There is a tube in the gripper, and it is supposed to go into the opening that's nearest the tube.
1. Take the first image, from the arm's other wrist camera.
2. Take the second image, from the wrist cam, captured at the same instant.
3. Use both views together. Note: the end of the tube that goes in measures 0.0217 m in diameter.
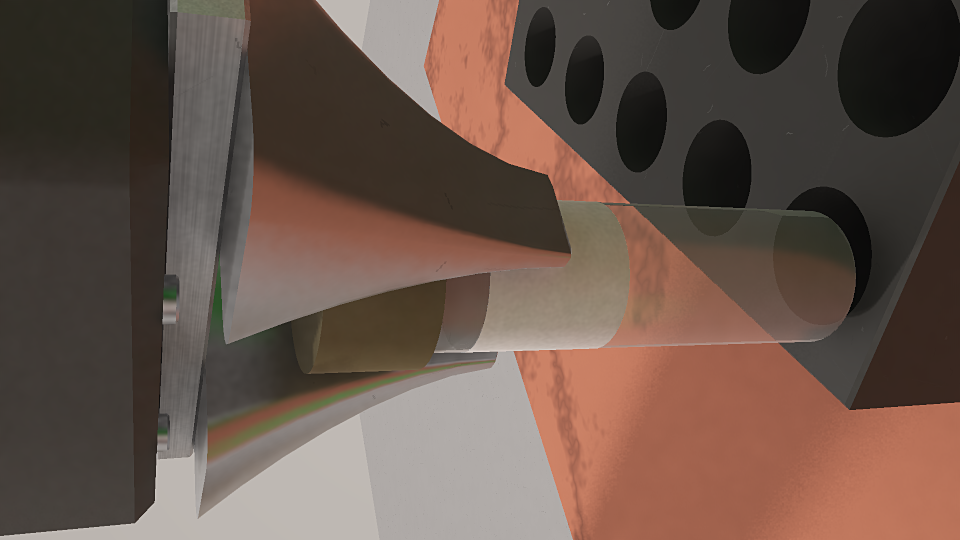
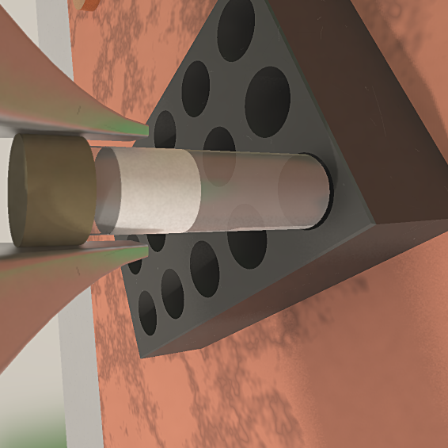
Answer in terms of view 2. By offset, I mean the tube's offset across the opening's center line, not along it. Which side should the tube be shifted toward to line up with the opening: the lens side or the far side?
the far side
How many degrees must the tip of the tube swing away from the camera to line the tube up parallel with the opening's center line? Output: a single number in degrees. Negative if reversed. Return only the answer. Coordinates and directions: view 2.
-1
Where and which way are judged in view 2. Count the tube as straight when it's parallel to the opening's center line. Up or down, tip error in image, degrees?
Down 2°
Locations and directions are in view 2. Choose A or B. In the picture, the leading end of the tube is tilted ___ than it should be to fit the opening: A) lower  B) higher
A
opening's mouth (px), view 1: (818, 255)
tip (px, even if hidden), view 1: (809, 276)
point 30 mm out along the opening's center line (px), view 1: (665, 255)
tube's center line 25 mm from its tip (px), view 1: (683, 275)
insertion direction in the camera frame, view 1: [0.94, 0.00, 0.33]
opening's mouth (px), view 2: (303, 191)
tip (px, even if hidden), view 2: (303, 191)
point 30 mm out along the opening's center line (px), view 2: (218, 194)
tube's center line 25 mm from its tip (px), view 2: (231, 191)
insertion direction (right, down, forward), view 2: [0.93, -0.03, 0.35]
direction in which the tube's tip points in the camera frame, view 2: [0.93, 0.01, 0.37]
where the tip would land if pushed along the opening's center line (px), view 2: (313, 191)
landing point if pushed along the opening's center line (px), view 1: (828, 276)
